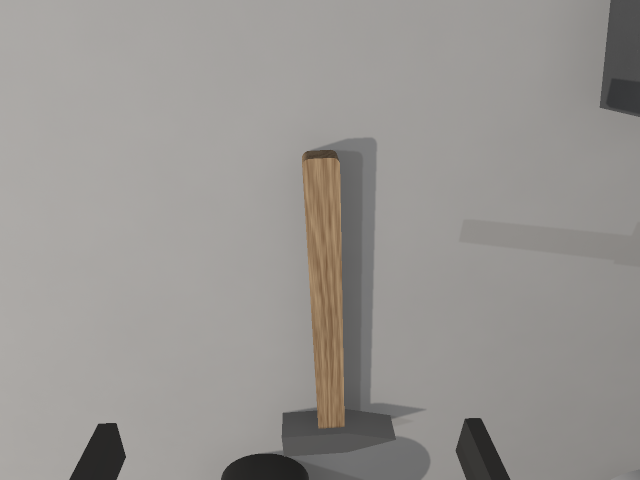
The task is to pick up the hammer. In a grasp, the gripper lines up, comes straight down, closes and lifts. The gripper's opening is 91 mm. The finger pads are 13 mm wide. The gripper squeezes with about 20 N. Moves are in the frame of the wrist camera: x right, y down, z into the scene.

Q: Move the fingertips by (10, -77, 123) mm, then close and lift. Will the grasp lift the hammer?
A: No

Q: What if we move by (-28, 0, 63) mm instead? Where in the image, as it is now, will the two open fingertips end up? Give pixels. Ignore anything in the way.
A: (128, 364) and (343, 363)
